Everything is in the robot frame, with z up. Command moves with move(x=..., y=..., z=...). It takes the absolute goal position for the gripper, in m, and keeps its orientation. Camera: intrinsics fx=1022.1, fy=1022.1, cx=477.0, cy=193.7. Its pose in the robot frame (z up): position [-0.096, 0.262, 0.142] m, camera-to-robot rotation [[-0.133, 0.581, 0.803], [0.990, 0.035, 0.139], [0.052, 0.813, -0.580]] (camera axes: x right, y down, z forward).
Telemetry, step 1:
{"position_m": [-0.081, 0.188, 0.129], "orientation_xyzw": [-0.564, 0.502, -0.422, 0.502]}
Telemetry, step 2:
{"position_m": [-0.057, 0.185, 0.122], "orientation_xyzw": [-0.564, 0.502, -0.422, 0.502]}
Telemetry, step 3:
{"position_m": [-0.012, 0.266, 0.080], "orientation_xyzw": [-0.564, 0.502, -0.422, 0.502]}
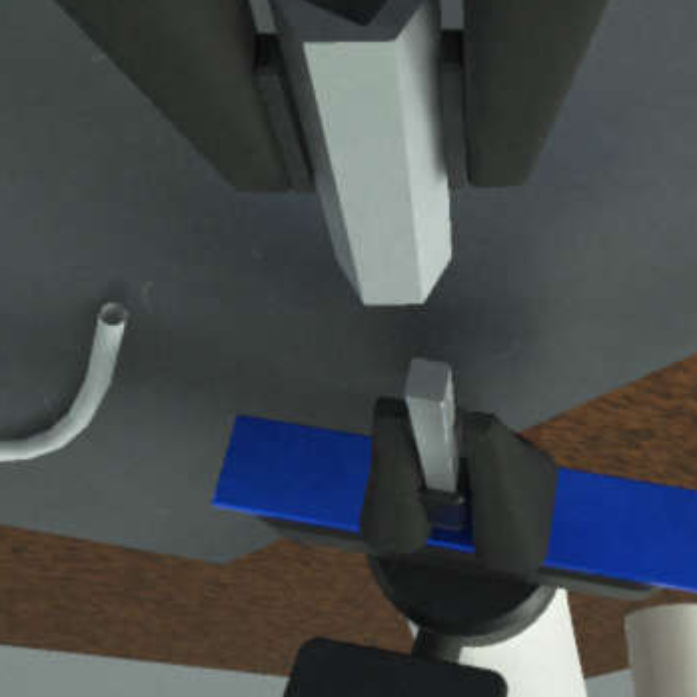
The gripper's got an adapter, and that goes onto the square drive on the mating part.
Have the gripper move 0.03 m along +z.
move(x=-0.012, y=0.266, z=0.110)
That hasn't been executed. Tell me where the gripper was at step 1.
[-0.081, 0.188, 0.129]
